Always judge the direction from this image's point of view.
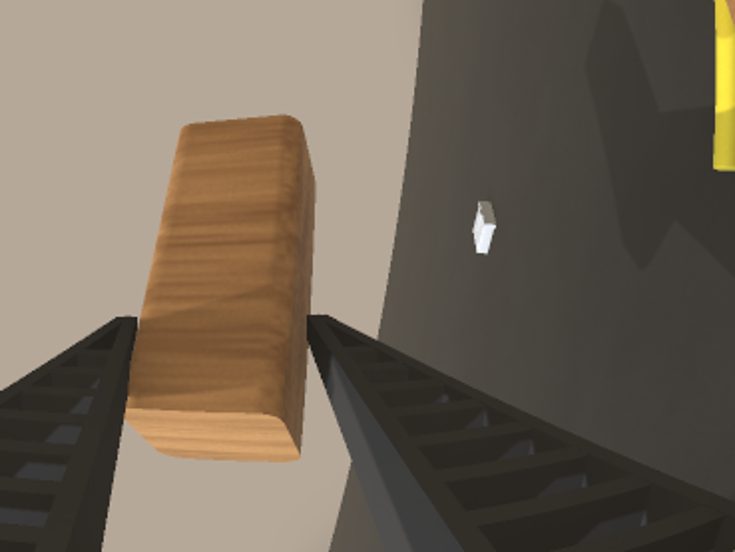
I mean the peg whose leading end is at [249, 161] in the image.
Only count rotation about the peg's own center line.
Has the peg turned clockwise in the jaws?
No

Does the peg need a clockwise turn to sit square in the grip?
Yes
